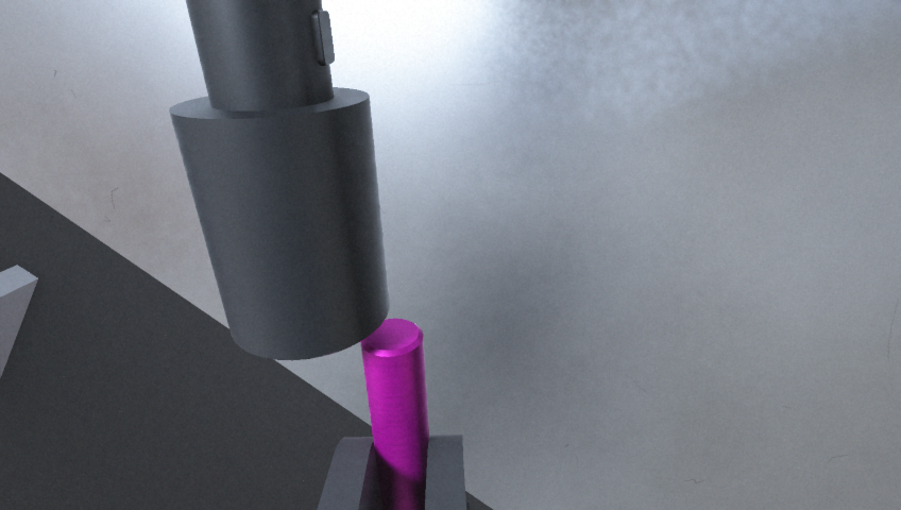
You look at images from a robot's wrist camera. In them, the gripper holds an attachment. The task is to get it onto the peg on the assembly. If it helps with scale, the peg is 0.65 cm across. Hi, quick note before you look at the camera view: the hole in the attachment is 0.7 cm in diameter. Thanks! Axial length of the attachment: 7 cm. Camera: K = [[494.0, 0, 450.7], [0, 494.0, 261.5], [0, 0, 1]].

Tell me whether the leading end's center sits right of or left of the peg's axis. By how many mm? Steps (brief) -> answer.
Leading end at [313, 313], peg at [391, 333]
Gap along the axis ≈ 2.9 mm
Pushed straight on, it lands at [317, 337]
Its miss has a component of 74.1 px left
Scale that way ≈ 9.93 px/mm
Offset = 74.1 / 9.93 = 7.5 mm
Answer: 7.5 mm left
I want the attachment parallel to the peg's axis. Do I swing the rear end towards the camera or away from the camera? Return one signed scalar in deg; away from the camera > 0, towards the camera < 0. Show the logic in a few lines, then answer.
Leading end at [313, 313]
20 mm back along its center line: [275, 107]
If it were straight, that would be at [275, 107]
The difference has a component of 0.0 px towards the camera
At about 2.16 px/mm, that's 0.0 / 2.16 = 0.0 mm
Its rear end leans asin(0.0 / 20) = 0° that way
Answer: 0
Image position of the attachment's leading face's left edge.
[232, 326]
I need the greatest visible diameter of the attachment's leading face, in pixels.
160
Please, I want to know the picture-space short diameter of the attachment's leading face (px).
81
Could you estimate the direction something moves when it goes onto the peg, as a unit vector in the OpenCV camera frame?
[0.03, 0.89, 0.46]
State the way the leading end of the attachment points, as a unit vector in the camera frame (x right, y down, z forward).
[0.03, 0.89, 0.46]
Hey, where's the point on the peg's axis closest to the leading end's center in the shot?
[389, 310]
